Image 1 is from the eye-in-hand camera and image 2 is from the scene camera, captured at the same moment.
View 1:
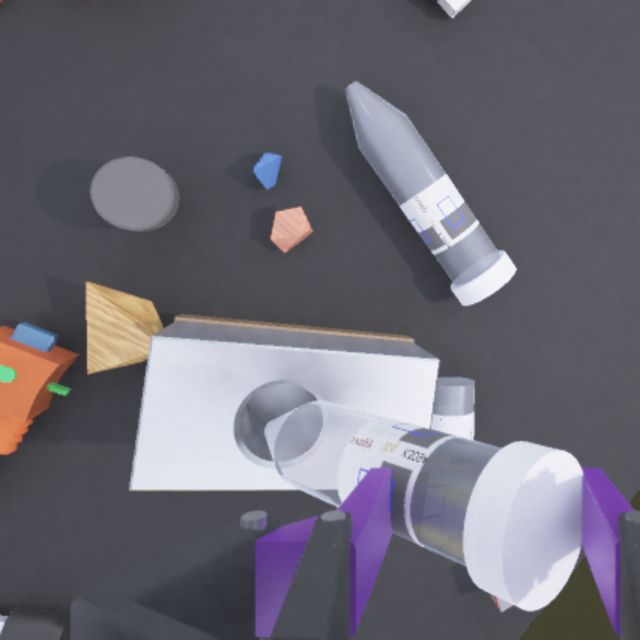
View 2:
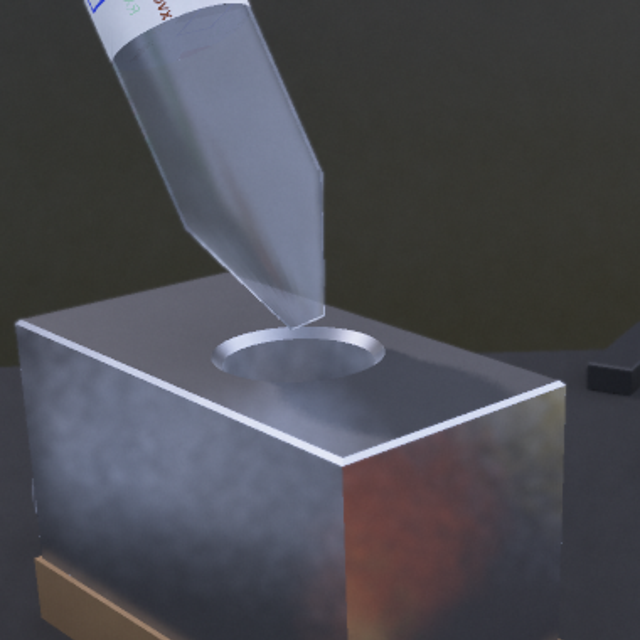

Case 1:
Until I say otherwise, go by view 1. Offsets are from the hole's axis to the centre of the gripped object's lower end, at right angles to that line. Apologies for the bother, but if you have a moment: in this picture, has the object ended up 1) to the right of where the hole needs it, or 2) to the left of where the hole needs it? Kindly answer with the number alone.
2

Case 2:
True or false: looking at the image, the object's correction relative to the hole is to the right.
True

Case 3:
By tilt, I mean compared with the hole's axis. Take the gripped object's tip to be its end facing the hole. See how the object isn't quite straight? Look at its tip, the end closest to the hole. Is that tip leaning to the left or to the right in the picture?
Left

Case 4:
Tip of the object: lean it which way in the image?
Right

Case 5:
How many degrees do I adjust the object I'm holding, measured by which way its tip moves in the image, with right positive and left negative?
30°
